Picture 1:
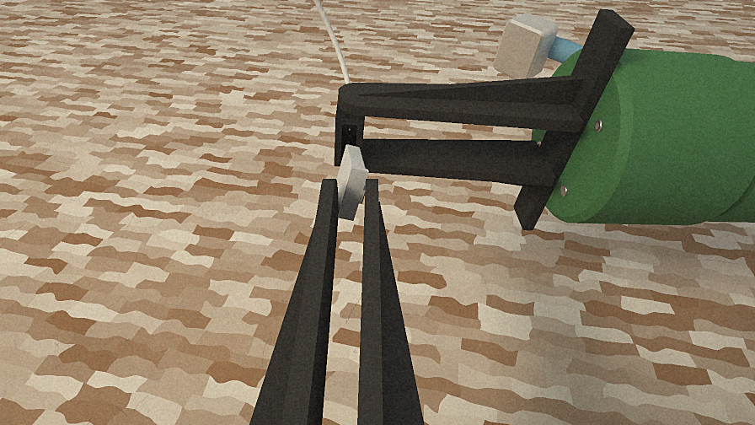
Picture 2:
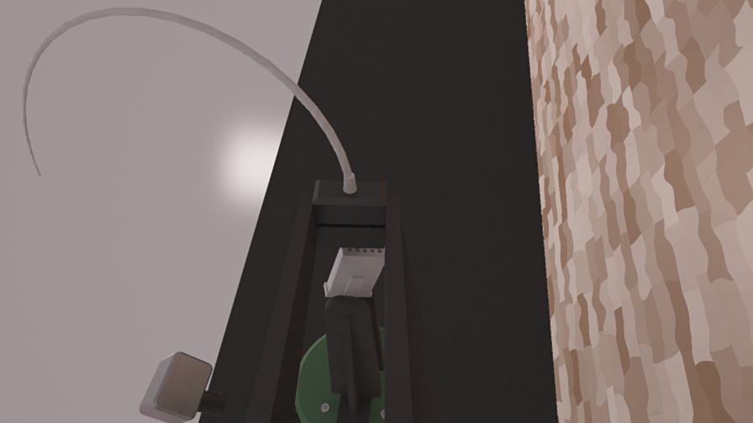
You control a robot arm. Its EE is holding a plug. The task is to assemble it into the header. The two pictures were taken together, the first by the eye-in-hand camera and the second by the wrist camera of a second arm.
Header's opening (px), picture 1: (348, 144)
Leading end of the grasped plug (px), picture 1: (347, 166)
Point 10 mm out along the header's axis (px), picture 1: (347, 159)
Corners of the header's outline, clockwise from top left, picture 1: (342, 124), (357, 125), (354, 162), (340, 161)
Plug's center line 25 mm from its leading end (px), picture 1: (352, 194)
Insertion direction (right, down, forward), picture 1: [0.00, -0.70, 0.71]
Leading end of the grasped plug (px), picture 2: (364, 250)
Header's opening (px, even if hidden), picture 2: (352, 235)
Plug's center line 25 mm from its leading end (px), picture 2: (348, 290)
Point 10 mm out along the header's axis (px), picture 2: (352, 252)
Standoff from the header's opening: 8.5 mm
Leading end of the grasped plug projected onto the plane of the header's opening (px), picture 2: (364, 236)
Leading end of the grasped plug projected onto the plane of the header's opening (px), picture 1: (348, 153)
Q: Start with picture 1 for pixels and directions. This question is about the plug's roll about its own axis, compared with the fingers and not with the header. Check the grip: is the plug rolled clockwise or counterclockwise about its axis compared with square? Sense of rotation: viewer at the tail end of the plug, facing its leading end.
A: Clockwise
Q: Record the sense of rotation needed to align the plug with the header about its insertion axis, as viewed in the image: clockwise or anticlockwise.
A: anticlockwise
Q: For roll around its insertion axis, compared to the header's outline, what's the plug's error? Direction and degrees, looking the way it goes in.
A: Clockwise 12.6°
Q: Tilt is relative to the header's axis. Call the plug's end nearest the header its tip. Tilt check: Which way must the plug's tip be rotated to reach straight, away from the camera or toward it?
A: The tip must be rotated 16.5° toward the camera.
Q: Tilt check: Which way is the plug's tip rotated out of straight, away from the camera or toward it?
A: The tip is rotated 16.5° away from the camera.
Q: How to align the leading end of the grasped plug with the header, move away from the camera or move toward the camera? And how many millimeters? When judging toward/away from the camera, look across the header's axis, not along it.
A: Toward, 4.7 mm
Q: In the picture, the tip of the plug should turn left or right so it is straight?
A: right
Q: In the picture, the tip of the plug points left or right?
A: left
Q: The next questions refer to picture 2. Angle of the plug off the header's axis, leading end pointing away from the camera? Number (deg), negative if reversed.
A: +5.3
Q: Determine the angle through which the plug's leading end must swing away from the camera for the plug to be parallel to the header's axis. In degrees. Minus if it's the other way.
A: -5.3
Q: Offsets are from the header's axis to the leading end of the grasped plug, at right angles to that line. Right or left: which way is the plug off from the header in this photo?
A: It's off to the right.
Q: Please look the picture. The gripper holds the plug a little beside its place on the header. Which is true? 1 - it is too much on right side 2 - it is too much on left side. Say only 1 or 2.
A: 1
